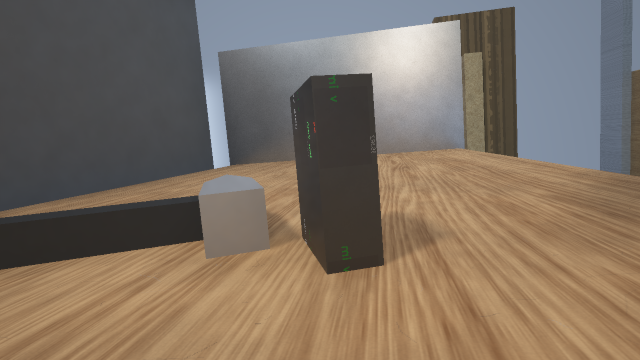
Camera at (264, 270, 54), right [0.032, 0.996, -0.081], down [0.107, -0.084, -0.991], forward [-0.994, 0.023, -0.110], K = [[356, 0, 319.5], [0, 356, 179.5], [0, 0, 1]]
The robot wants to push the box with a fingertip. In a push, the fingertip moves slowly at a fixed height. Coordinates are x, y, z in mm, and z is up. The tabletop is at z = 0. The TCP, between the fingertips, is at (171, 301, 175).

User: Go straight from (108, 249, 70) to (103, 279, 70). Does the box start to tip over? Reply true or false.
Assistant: true
